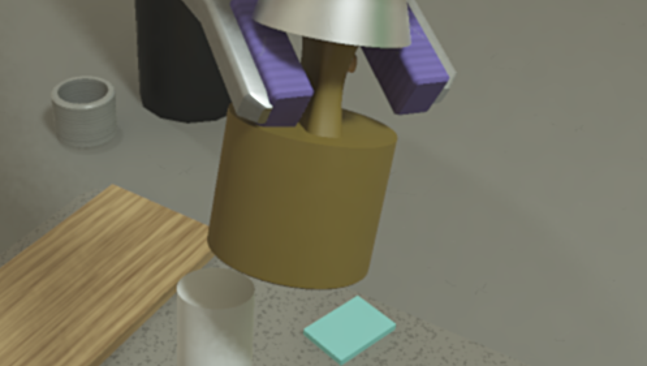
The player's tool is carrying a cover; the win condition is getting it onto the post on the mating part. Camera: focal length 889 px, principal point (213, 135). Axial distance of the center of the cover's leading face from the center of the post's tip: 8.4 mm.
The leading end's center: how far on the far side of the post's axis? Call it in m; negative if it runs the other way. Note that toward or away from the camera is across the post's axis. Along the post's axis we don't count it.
-0.0035
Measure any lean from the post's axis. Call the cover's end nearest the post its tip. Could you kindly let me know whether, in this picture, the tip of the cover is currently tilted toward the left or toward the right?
The tip is tilted toward the left.
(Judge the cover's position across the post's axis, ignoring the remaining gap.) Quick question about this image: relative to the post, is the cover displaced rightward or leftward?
It's displaced rightward.
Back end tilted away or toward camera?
away
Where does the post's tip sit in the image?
(215, 287)
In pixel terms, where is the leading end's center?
(287, 253)
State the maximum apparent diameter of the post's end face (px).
78
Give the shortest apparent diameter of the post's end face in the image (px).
41
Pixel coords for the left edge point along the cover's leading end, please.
(206, 239)
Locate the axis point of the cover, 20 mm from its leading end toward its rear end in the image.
(312, 119)
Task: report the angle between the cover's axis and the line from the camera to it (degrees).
68
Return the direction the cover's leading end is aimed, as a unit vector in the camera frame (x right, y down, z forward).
[-0.15, 0.95, 0.27]
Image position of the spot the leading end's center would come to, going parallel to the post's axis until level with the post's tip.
(284, 303)
